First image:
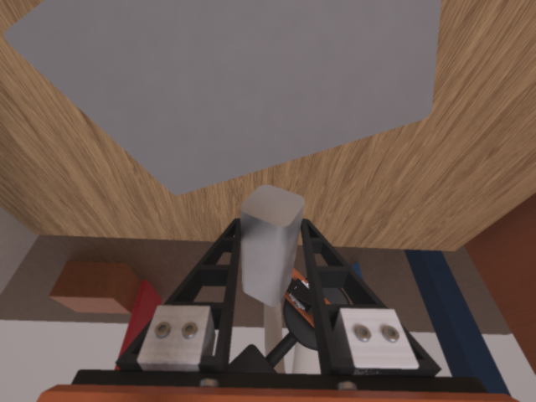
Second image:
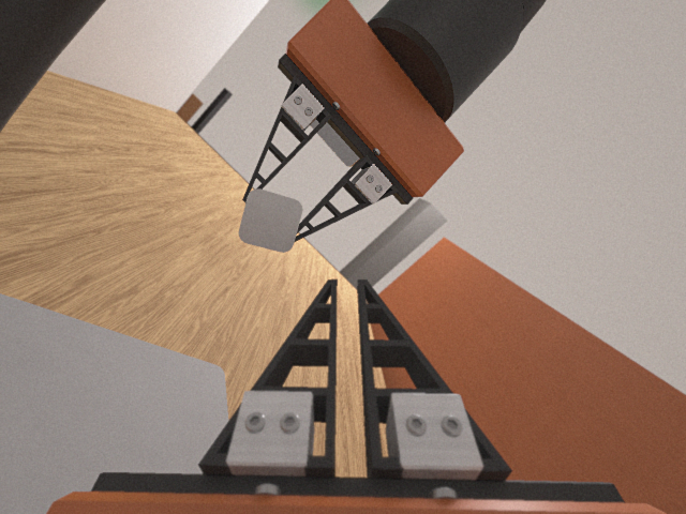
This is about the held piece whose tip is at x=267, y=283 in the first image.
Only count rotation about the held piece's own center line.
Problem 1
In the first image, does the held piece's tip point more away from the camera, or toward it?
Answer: Away
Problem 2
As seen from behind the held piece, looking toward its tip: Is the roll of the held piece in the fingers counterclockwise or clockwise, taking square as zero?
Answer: Clockwise
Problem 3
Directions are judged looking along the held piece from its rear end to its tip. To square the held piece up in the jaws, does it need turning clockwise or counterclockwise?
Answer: Counterclockwise
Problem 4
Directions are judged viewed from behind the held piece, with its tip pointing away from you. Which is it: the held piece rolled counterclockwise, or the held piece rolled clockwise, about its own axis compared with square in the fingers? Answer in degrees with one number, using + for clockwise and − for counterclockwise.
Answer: 28
